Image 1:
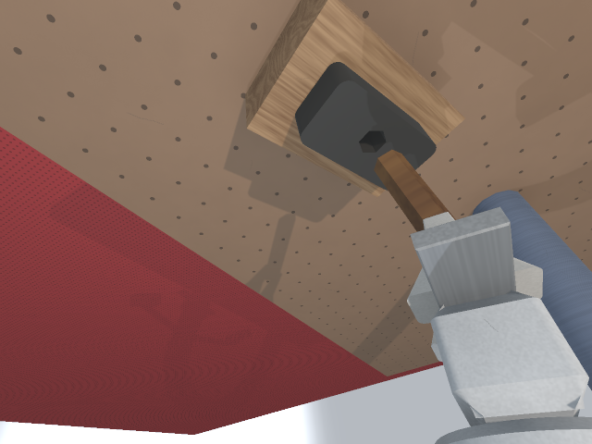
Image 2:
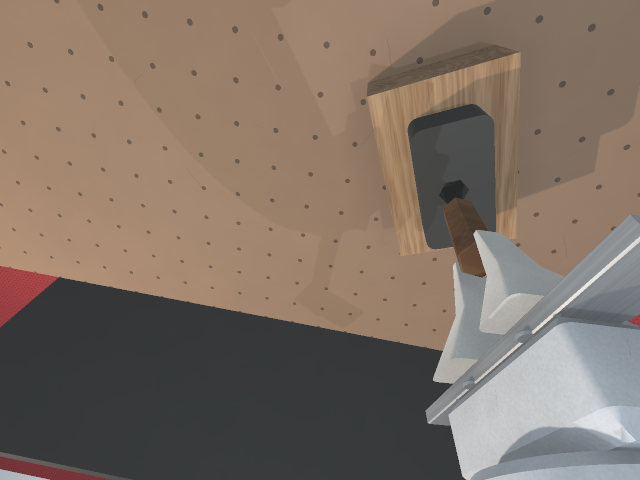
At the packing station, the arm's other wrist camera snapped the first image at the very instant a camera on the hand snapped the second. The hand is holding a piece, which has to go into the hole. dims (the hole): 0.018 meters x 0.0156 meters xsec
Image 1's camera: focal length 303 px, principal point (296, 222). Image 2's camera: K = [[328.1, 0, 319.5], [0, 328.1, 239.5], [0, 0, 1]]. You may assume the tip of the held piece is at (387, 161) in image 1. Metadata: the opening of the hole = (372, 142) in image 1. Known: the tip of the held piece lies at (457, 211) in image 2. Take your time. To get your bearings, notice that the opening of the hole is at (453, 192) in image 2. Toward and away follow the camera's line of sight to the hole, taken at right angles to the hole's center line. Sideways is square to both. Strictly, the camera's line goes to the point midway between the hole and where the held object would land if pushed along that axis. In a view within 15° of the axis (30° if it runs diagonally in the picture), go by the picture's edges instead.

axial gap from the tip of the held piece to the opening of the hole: 22.5 mm
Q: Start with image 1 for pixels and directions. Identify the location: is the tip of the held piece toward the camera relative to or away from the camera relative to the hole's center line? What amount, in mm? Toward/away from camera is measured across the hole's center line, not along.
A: 0.9 mm toward
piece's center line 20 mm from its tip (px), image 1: (405, 185)
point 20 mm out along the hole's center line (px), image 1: (383, 161)
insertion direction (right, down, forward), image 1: [-0.13, -0.73, 0.67]
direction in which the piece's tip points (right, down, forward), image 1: [-0.31, -0.75, 0.58]
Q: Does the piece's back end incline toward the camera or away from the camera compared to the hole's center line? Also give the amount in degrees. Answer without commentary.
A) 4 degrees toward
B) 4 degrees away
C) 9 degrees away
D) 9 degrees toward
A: C
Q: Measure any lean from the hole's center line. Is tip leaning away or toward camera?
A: toward
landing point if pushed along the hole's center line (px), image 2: (450, 193)
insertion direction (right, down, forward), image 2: [0.13, -0.57, 0.81]
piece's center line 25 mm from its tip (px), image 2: (465, 227)
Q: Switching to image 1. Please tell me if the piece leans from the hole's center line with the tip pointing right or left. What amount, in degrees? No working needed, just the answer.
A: 6 degrees left
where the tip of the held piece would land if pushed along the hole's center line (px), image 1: (374, 139)
